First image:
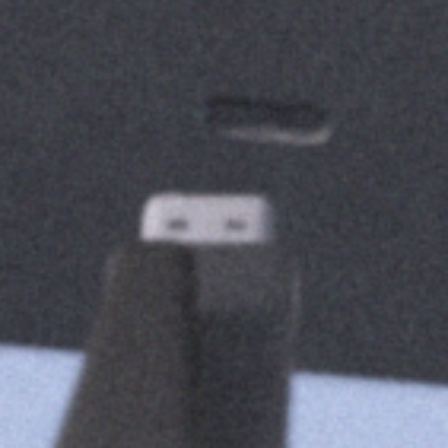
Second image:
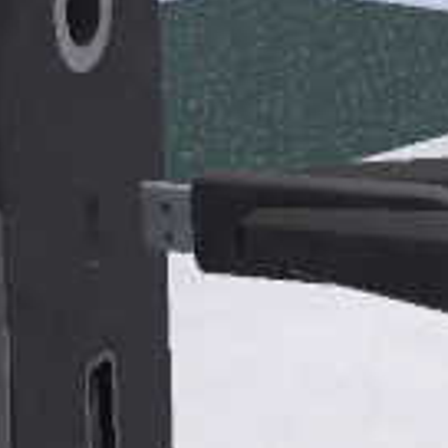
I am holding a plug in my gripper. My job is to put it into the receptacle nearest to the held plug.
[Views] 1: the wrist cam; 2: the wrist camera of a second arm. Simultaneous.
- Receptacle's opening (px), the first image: (265, 120)
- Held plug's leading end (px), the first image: (210, 209)

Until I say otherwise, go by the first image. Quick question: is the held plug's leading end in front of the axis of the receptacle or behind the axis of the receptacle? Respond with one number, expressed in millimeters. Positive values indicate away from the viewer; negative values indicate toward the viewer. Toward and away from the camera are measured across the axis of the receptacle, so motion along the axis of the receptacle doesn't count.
2

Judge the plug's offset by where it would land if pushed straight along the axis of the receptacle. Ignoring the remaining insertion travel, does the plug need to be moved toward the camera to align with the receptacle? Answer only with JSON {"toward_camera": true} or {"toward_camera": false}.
{"toward_camera": true}
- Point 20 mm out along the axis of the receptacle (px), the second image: (251, 246)
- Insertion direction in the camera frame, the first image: [0.00, -0.57, 0.82]
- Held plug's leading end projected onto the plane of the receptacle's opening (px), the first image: (217, 140)
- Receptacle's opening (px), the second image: (93, 230)

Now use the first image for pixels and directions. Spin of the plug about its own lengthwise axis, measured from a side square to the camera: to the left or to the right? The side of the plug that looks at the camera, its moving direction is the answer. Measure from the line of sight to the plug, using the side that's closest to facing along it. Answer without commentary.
Left
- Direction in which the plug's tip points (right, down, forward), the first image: [0.01, -0.57, 0.82]
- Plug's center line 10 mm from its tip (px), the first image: (200, 306)

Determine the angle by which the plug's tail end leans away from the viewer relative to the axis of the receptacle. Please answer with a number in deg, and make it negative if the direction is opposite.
0
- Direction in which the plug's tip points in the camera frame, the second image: [-0.91, -0.09, 0.39]
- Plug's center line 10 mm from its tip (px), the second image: (226, 222)
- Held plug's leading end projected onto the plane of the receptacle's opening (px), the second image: (85, 210)

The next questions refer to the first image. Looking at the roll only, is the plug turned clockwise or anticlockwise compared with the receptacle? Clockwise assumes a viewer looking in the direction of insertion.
Anticlockwise
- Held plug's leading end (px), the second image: (145, 215)
